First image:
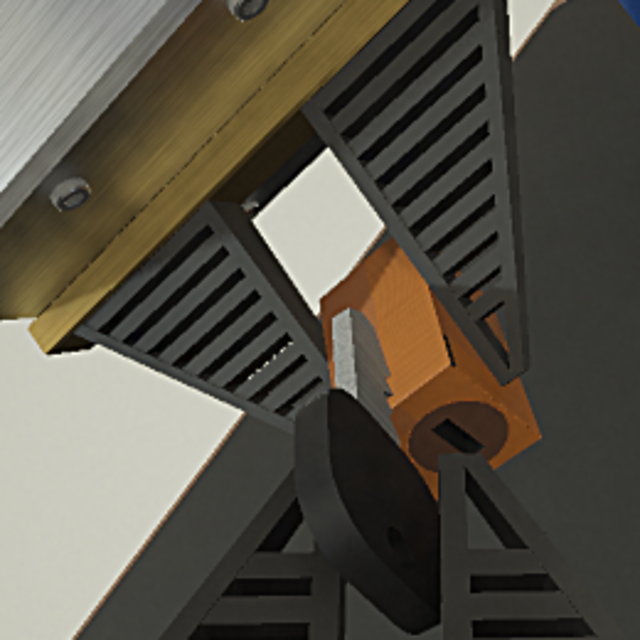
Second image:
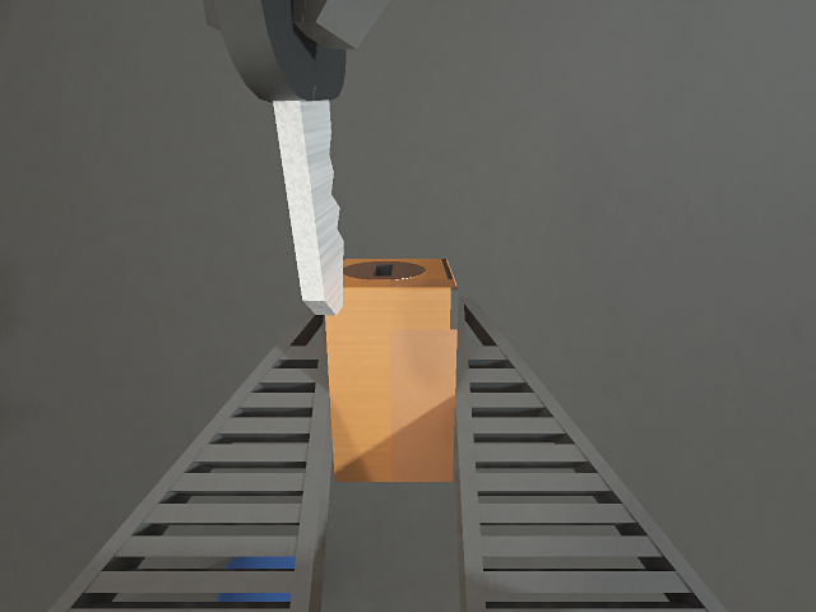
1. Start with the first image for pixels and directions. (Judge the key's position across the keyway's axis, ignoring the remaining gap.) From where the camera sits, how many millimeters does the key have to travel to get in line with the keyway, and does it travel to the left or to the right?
8.6 mm, to the right

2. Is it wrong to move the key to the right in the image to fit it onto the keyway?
No

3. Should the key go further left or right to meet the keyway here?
right

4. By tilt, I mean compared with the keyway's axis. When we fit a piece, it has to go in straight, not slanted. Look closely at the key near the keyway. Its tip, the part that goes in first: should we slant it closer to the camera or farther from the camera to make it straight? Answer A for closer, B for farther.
A

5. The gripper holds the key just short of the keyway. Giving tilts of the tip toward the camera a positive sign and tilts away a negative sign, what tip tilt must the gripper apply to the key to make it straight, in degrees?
+8°

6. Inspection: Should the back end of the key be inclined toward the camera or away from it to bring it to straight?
The back end should be inclined 8° away from the camera.

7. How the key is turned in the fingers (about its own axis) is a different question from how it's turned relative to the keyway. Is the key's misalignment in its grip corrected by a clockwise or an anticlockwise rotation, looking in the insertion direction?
Clockwise

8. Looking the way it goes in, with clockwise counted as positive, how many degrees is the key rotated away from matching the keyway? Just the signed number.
+9

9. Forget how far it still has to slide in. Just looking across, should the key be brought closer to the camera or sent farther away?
farther away

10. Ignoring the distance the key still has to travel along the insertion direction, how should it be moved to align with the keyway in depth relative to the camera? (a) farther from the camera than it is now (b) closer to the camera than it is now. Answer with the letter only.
a

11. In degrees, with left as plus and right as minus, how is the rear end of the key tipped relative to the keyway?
+2°

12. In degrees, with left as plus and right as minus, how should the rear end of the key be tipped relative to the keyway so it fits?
-2°

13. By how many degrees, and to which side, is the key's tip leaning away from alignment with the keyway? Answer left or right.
2 degrees, right
